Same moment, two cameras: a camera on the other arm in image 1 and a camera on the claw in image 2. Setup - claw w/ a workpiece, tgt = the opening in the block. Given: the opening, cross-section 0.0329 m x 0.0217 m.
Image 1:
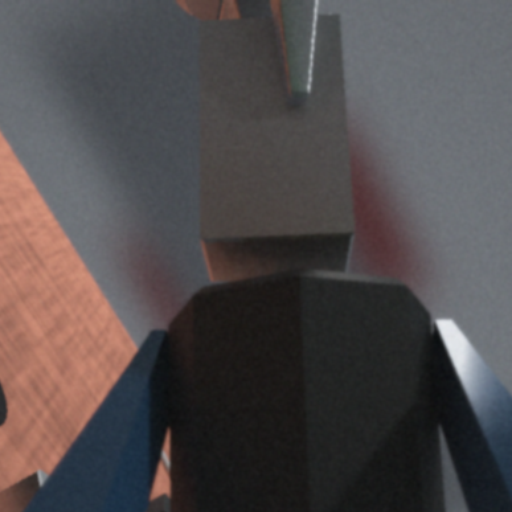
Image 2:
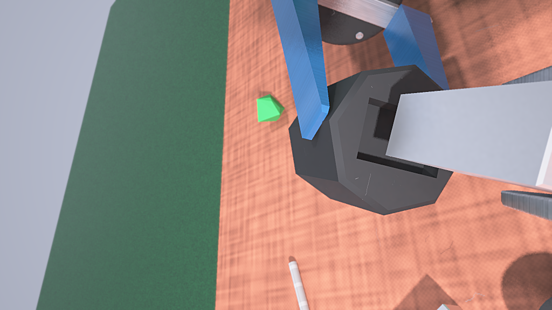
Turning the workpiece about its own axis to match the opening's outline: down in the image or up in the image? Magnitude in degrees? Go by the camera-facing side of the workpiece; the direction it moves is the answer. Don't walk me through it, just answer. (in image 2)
1° up
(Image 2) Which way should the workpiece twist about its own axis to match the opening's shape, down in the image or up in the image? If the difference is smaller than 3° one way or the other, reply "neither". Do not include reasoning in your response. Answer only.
neither
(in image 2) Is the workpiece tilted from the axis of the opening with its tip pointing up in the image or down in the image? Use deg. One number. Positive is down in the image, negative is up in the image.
-5
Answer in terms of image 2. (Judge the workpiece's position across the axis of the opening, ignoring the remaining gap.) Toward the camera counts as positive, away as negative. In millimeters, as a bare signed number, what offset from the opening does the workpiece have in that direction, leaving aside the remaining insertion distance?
-3.7
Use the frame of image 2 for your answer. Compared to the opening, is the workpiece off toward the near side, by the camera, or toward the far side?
Toward the far side, 3.7 mm.
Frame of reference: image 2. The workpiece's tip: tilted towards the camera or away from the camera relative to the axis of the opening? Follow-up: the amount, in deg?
2° away
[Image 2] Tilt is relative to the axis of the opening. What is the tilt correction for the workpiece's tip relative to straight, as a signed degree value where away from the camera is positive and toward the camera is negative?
-2°
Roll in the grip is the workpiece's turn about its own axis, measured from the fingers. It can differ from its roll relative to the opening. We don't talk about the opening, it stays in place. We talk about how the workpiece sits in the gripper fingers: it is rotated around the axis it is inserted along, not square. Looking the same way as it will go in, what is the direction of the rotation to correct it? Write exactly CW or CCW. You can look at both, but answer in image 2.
CCW
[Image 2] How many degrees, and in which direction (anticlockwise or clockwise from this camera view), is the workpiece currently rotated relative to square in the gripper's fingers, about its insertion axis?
14°, clockwise
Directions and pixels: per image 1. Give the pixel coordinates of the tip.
[278, 260]
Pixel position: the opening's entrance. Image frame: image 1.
[296, 310]
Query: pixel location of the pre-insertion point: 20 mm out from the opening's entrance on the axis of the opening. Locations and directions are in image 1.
[292, 221]
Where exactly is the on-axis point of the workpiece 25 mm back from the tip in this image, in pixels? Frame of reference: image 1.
[274, 158]
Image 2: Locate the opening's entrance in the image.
[404, 138]
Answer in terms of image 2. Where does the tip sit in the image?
[432, 135]
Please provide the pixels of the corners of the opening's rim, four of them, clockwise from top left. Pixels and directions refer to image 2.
[369, 97], [448, 120], [436, 178], [356, 158]
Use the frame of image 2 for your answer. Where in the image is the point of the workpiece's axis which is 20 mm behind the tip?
[478, 139]
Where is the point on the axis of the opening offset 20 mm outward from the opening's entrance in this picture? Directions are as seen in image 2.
[442, 136]
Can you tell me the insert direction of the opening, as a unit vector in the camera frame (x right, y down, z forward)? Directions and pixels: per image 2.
[-0.26, -0.01, 0.97]
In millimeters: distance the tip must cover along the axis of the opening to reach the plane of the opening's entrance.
10.7 mm
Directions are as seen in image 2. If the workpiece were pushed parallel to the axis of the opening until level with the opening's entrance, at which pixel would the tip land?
[413, 136]
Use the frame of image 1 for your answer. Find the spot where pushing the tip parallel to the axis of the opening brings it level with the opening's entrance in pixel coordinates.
[279, 308]
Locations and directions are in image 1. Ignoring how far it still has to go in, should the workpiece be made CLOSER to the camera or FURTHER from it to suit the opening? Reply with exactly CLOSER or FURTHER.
FURTHER
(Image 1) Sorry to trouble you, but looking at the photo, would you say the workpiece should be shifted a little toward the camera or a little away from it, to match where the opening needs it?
away
